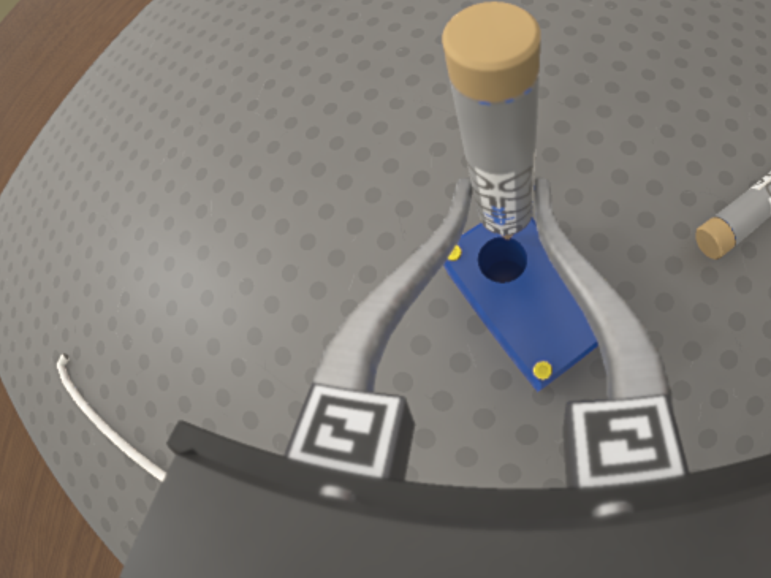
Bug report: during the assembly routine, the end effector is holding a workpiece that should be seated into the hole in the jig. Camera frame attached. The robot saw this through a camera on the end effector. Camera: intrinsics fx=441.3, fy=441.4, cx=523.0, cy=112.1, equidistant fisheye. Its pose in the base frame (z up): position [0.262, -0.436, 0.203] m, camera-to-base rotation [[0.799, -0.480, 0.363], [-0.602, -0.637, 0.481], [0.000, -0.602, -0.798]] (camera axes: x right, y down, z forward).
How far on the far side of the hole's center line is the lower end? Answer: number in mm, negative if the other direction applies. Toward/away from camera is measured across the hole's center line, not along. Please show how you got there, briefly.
Lower end at [507, 237], hole at [502, 259]
Gap along the axis ≈ 1.2 mm
Pushed straight in, it lands at [508, 238]
Its miss has a component of 20.3 px to the far side
Scale that way ≈ 2.33 px/mm
Offset = 20.3 / 2.33 = 8.7 mm
Answer: +8.7
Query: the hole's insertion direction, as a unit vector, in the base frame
[0.00, 0.00, -1.00]
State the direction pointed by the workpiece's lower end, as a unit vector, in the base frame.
[0.01, 0.01, -1.00]
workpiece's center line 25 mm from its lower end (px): [505, 213]
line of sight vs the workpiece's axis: 20 deg
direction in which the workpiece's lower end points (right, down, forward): [0.00, 0.59, 0.81]
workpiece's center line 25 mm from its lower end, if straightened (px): [505, 212]
